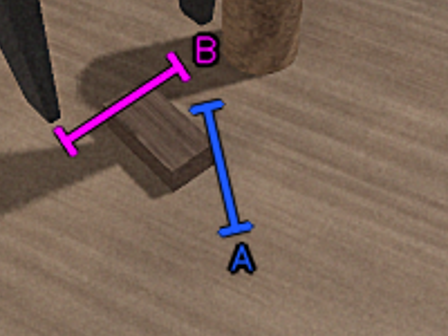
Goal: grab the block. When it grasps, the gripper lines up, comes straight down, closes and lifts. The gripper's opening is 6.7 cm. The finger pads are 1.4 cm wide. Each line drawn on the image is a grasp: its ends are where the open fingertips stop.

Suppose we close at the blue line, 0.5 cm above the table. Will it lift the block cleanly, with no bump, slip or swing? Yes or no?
No
